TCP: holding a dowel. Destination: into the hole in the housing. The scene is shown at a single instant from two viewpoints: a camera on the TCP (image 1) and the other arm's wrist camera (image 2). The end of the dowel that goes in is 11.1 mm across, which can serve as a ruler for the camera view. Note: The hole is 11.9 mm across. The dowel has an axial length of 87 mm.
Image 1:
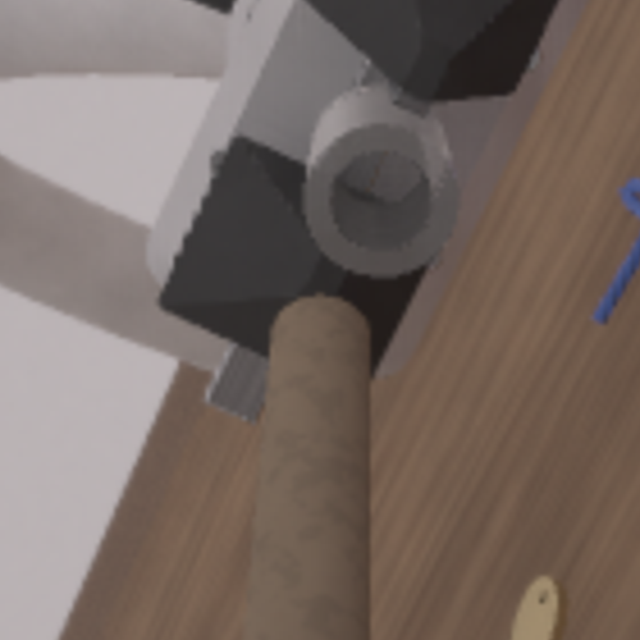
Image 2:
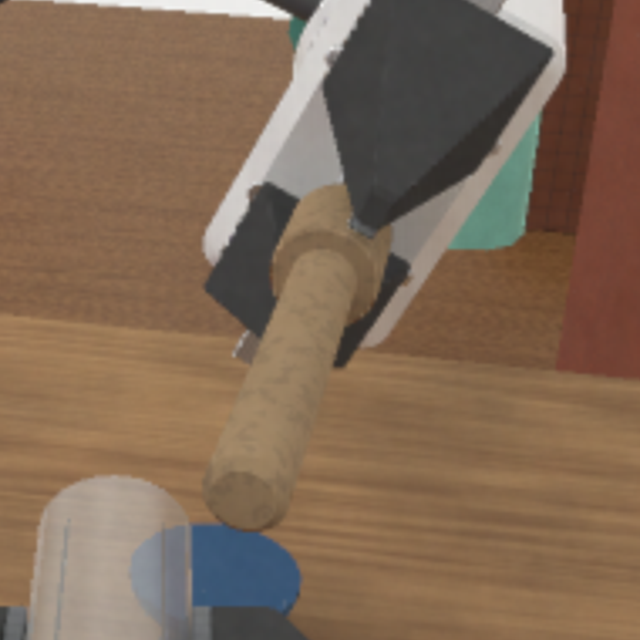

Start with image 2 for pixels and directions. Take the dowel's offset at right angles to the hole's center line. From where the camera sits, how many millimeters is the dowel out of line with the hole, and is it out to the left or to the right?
15.5 mm, to the right
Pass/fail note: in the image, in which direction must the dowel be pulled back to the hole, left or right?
Left
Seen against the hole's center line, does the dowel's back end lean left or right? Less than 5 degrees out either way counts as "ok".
Right
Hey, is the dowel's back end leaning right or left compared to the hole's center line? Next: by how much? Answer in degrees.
Right, 15 degrees
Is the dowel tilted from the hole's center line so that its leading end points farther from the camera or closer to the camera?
Closer
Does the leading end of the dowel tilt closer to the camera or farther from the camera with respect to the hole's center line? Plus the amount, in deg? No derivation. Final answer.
Closer, 7 degrees
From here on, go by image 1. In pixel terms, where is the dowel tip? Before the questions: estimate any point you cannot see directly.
(321, 331)
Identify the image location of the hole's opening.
(381, 201)
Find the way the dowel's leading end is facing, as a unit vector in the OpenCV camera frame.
[0.00, -0.45, 0.89]
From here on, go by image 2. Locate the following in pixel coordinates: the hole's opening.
(114, 534)
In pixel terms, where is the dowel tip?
(243, 500)
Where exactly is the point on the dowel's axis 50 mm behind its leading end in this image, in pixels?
(308, 320)
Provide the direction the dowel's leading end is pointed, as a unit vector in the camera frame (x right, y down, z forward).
[-0.26, 0.35, -0.90]
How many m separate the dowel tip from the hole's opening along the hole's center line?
0.0057 m
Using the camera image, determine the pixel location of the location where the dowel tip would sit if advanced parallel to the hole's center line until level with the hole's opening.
(245, 533)
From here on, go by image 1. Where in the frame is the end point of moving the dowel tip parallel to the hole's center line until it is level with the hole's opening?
(322, 318)
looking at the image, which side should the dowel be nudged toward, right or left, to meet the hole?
right
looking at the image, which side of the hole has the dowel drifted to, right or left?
left
